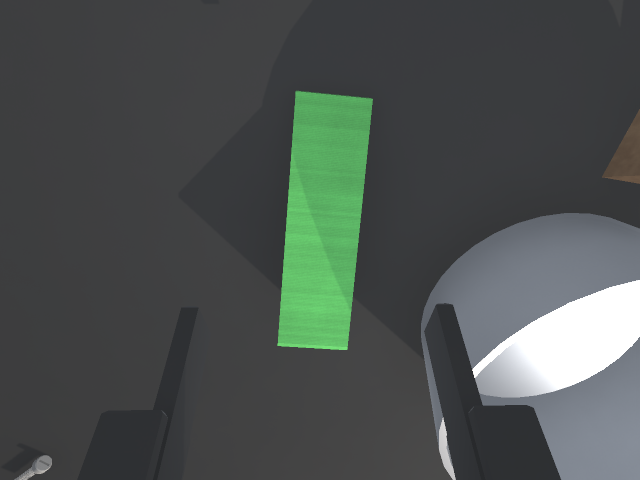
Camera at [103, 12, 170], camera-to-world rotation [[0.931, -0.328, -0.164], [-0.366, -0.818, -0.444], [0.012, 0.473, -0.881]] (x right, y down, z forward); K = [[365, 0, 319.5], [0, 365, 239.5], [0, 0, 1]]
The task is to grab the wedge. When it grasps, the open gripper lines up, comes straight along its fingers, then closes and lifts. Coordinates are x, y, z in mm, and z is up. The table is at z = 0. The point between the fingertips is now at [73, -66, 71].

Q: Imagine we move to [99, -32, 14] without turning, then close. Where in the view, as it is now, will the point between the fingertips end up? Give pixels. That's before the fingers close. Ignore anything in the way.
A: [343, 154]

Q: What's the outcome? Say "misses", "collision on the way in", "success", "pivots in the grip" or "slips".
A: slips

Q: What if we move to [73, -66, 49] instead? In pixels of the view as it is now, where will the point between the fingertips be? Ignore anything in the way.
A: [317, 279]

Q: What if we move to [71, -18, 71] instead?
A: [250, 198]

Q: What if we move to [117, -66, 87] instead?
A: [459, 307]
